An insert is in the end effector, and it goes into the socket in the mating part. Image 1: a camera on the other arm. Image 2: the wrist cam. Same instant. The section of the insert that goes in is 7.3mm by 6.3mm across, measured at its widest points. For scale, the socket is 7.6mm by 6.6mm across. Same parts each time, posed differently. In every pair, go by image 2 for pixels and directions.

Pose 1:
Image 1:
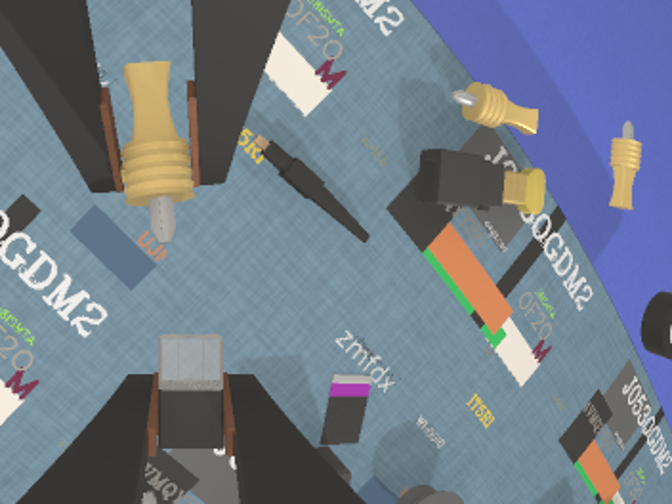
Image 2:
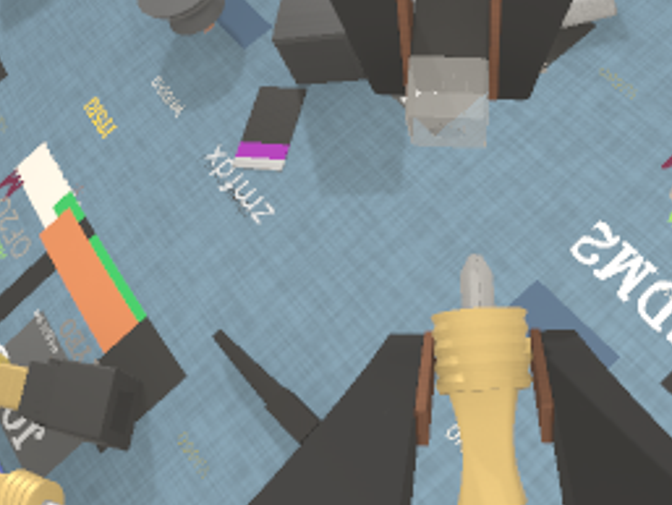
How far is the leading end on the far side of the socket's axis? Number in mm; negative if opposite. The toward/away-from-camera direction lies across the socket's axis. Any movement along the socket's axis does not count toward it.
3.4

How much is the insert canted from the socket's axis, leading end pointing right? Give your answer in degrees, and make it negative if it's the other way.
-6.5

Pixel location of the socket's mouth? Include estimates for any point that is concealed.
[446, 132]

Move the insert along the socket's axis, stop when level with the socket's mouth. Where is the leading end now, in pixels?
[480, 140]

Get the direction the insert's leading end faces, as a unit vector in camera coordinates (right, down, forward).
[-0.07, -0.96, 0.27]

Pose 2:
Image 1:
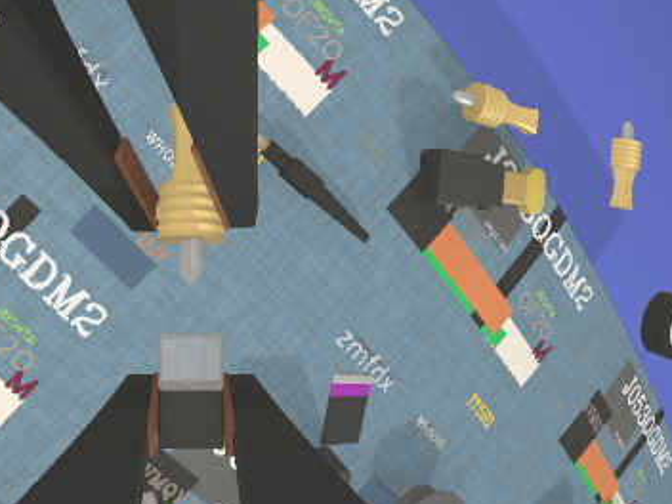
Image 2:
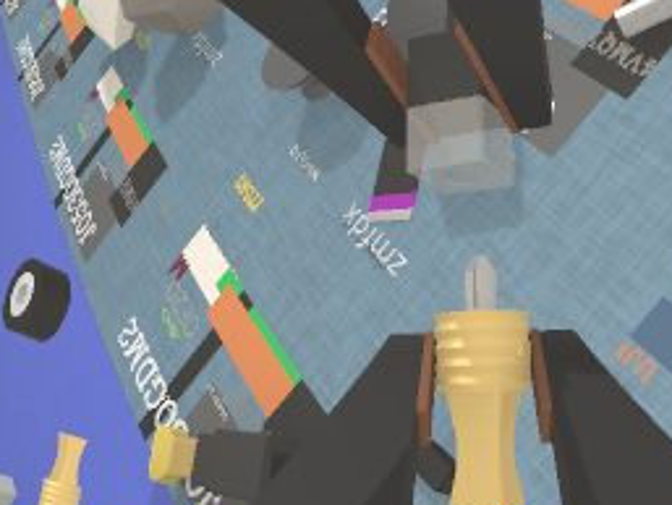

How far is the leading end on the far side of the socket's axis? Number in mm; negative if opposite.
7.4

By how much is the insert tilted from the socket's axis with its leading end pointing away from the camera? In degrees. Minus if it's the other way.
-2.1

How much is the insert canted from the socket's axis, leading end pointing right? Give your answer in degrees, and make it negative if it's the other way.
-0.2

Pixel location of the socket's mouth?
[462, 179]

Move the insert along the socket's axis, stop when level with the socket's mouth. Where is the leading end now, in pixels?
[478, 190]

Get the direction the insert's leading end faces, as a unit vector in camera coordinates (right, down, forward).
[-0.03, -0.97, 0.24]
